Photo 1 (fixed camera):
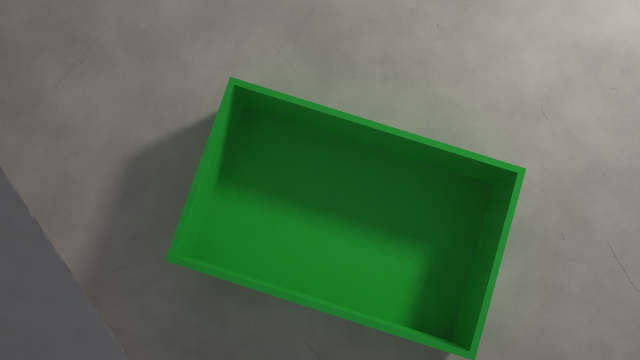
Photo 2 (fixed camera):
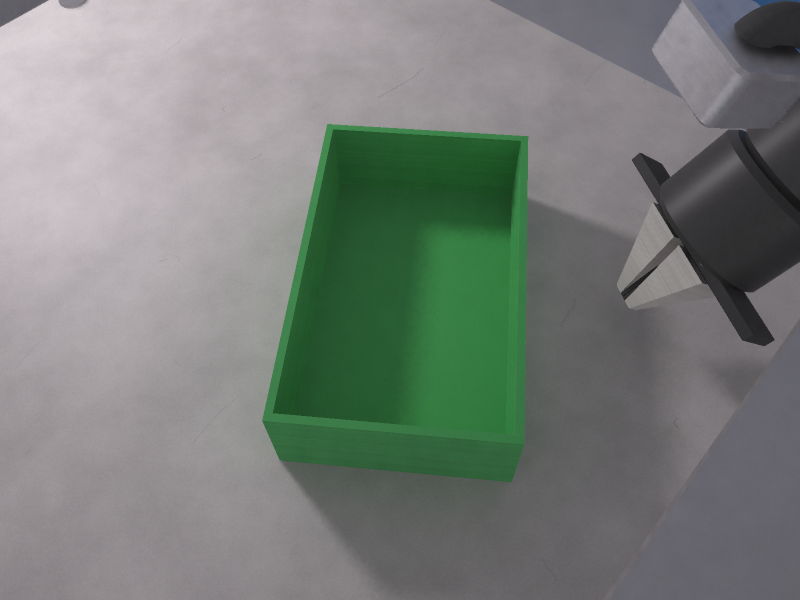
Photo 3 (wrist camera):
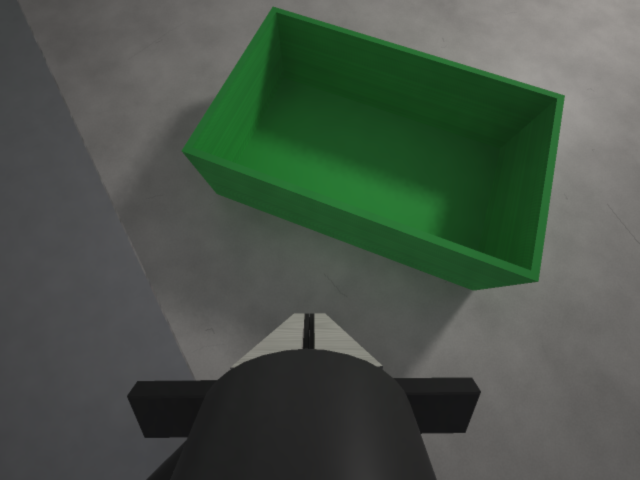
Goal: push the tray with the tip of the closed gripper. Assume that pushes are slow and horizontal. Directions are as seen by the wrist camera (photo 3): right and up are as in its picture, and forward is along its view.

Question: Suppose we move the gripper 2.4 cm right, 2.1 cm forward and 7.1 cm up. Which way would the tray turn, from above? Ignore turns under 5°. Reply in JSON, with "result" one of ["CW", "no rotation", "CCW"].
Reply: {"result": "no rotation"}
